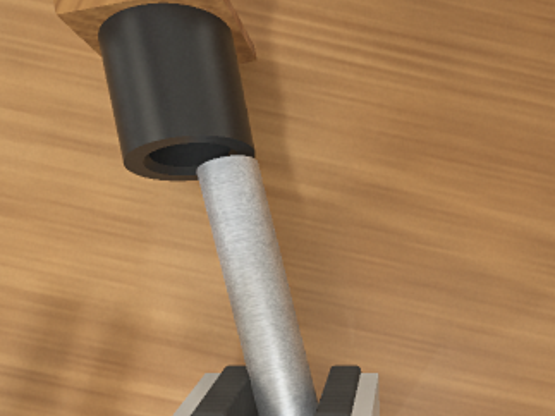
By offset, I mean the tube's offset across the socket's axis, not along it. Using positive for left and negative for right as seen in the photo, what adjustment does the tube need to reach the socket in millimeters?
+8.3 mm

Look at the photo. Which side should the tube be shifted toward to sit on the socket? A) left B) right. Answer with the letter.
A

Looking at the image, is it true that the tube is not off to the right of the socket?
No

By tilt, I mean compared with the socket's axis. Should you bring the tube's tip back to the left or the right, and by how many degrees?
The right, 3°

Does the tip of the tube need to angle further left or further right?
Further right
